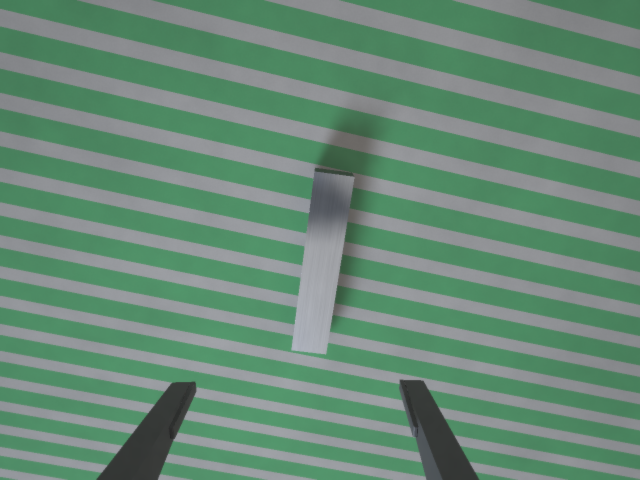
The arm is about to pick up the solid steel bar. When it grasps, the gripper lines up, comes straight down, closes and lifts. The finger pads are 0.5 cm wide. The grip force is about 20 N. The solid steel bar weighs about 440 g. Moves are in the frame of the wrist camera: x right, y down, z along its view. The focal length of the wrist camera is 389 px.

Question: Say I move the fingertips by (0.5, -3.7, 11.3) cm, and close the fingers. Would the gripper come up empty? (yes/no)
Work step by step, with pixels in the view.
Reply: Open fingertips: (257, 267) and (372, 266)
Their height above the table: 1.1 cm
Way in: clear.
The fingers overlap it by 0.8 cm from their tips.
Width at the pads: 2.5 cm
Once gripped, the pads press on it about 10° from head-on.
Weight: about 440 g
Center of mass: (320, 264), 0.1 cm horizontally from the middle of where it's gripped
The pads can hold that.
Answer: no

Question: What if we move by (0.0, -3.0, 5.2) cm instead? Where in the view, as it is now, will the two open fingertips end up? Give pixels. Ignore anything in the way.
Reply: (228, 290) and (378, 288)

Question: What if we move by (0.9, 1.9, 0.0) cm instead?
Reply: (219, 434) and (421, 433)

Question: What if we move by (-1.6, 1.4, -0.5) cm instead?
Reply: (149, 428) and (359, 426)

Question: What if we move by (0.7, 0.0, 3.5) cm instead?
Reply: (234, 357) and (398, 356)
